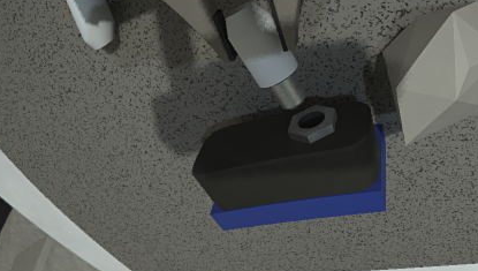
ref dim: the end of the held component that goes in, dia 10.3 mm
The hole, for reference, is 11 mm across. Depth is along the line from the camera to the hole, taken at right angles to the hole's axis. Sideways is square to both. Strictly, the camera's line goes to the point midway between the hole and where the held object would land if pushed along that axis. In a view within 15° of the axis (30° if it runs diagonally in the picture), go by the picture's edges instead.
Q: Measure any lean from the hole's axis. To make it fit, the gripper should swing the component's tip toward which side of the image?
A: Left
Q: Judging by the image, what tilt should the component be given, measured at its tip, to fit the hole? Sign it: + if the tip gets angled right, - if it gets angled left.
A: -9°
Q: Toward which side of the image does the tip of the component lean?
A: Right
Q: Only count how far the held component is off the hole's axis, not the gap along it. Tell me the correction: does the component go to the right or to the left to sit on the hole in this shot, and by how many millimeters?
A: To the right, 3.3 millimeters
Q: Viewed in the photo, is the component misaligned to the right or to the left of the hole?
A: Left
